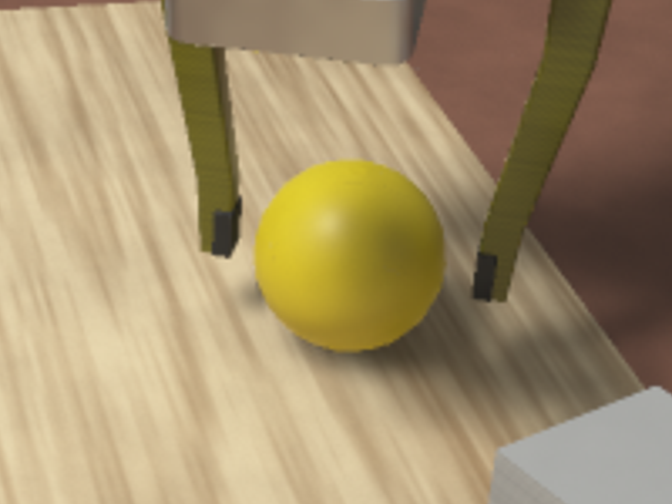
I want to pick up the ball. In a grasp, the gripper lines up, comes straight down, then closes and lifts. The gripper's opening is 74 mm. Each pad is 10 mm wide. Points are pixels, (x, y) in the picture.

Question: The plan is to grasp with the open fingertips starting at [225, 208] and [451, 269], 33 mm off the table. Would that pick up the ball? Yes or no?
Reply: Yes
